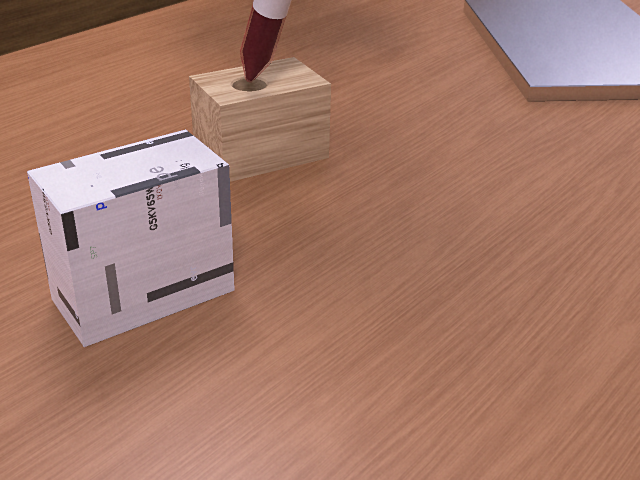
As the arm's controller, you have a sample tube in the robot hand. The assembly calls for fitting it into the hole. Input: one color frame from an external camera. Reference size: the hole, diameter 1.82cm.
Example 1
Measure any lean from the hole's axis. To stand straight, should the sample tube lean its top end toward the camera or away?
away

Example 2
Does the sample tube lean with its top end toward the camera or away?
toward

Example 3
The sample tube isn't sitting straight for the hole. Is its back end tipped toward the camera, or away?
Toward

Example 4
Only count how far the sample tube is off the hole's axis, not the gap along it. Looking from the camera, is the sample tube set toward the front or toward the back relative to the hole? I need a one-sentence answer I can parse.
It is set toward the front.

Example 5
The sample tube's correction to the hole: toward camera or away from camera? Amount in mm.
Away from camera, 6.0 mm.

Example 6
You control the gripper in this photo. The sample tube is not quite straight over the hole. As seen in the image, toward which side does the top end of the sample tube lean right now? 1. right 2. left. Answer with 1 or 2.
1

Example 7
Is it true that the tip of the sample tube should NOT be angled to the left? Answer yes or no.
yes

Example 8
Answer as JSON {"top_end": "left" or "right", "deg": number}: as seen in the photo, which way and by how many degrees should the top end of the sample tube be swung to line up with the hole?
{"top_end": "left", "deg": 14.8}
